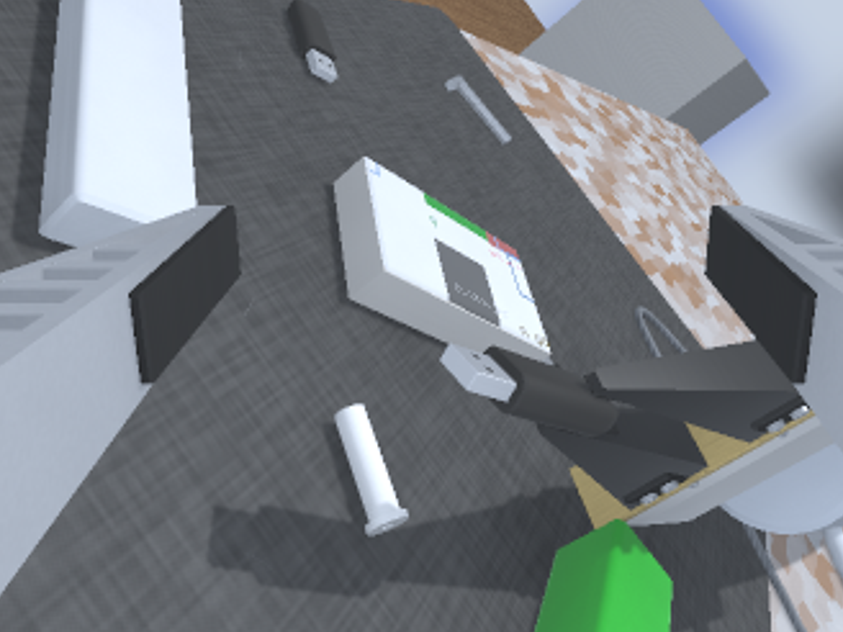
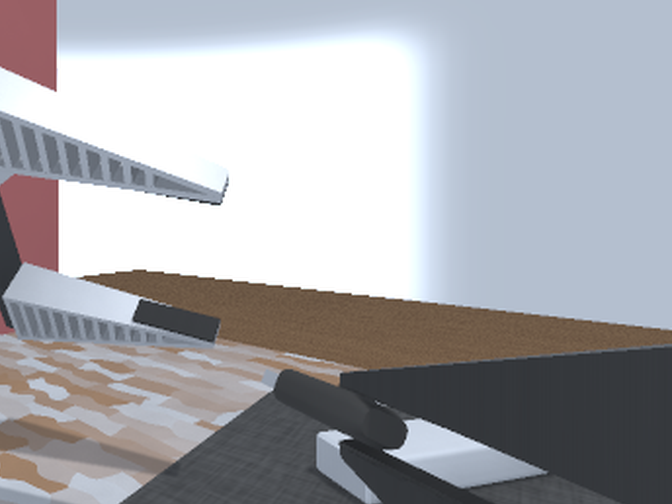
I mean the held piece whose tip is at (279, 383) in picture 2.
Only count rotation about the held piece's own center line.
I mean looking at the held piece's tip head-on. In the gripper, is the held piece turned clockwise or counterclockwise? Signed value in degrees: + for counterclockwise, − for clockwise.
26
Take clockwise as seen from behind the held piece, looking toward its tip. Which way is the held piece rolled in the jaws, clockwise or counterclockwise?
clockwise
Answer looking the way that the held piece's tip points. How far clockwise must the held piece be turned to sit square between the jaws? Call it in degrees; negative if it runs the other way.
-26
